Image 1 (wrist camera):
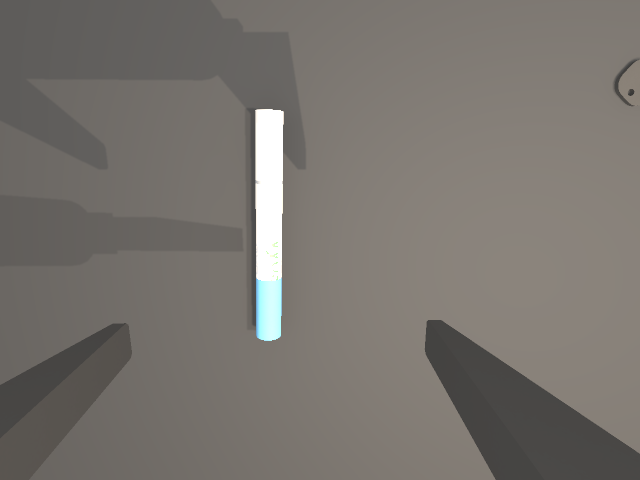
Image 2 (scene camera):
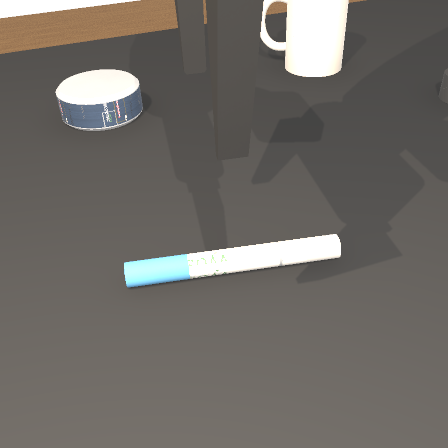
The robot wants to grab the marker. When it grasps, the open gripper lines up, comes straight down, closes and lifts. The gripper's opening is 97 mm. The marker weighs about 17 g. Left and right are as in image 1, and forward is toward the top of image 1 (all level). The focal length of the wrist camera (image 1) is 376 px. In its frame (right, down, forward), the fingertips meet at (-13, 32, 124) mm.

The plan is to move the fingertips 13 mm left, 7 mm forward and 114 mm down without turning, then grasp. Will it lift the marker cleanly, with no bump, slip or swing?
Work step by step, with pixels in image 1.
Open fingertips: (193, 239) and (350, 238)
Their height above the table: 8 mm
Way in: clear.
The fingers overlap it by 8 mm from their tips.
Width at the pads: 15 mm
Once gripped, the pads press on it about 5° from head-on.
Weight: about 17 g
Center of mass: (269, 231), 5 mm horizontally from the middle of where it's gripped
The pads can hold that.
Answer: Yes
